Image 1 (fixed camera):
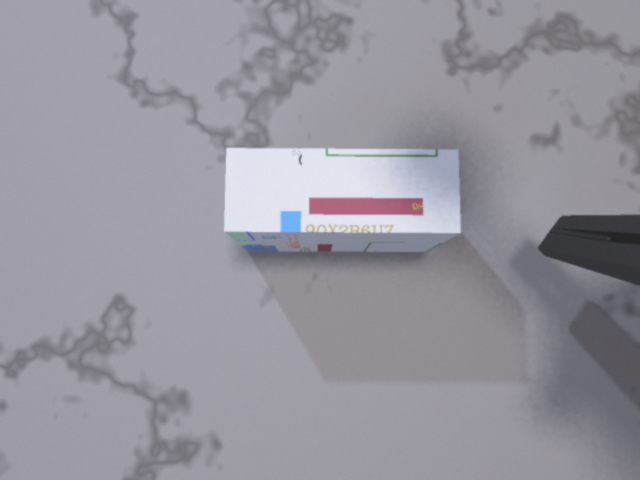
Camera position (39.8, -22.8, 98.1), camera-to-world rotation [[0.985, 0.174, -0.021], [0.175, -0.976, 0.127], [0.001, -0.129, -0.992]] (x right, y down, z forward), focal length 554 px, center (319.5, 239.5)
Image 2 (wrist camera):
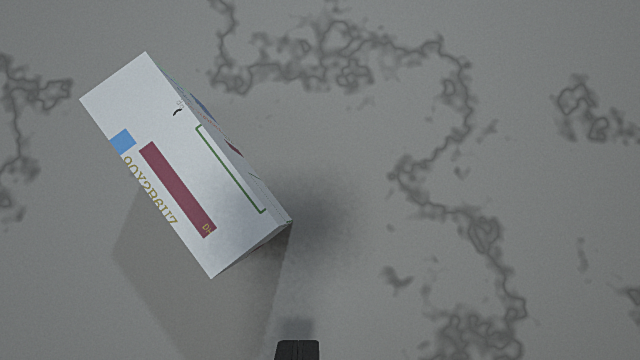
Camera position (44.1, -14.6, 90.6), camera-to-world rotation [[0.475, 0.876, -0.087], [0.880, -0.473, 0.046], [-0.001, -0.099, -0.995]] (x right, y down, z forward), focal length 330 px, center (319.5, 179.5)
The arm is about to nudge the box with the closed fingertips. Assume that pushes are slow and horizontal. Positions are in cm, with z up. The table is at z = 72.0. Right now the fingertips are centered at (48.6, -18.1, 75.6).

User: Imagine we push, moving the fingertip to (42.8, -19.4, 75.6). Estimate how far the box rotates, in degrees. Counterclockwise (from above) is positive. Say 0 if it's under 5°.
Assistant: -9
